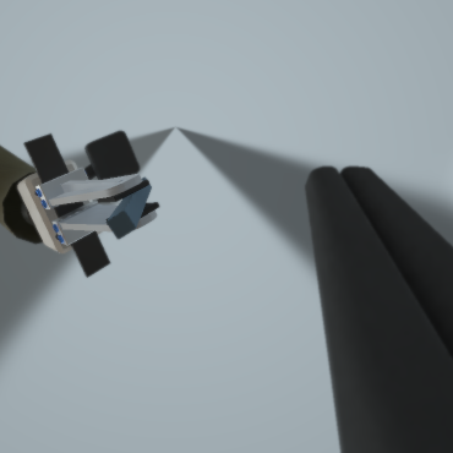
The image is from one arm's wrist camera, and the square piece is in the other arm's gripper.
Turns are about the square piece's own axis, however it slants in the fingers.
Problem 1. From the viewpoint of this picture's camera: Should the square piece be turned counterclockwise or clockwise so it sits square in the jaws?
clockwise
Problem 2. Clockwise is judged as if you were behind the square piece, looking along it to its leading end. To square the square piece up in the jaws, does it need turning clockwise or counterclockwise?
counterclockwise
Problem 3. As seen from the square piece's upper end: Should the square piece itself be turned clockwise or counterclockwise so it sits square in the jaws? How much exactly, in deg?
10° counterclockwise
